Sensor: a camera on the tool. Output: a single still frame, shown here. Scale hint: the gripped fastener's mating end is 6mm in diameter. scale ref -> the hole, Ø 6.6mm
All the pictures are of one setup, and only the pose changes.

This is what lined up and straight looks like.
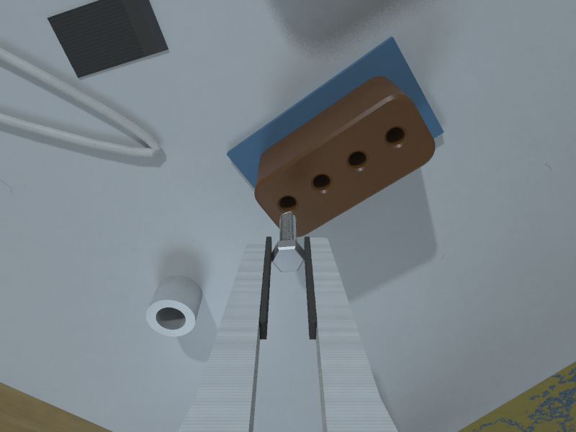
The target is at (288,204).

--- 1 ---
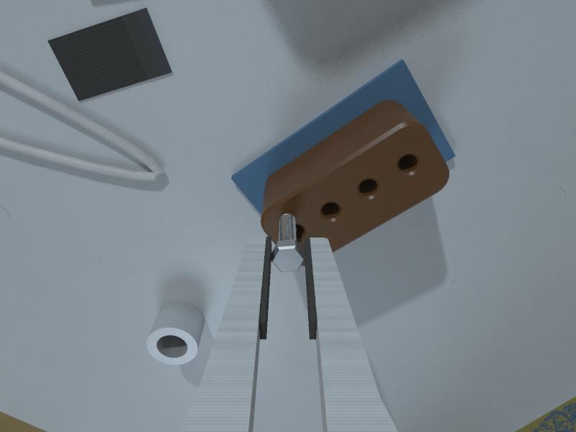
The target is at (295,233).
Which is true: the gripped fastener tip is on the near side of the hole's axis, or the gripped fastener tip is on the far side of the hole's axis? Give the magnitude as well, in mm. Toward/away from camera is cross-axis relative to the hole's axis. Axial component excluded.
5.9 mm to the near side
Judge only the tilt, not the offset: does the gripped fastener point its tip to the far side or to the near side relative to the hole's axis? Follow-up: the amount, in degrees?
0°

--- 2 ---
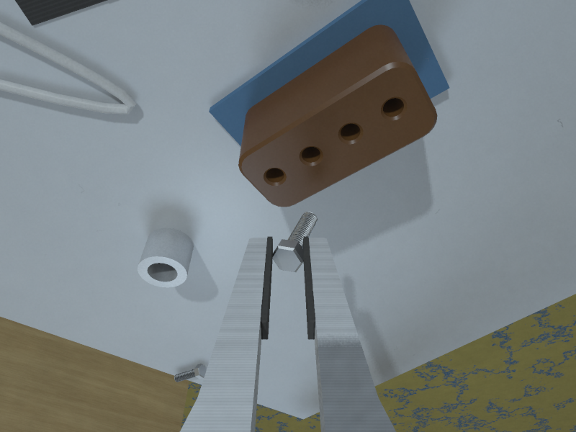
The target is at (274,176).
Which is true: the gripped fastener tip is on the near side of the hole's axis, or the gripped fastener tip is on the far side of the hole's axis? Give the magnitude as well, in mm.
10.6 mm to the far side
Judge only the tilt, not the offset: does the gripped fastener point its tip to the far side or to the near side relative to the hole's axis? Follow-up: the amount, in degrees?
11° to the far side
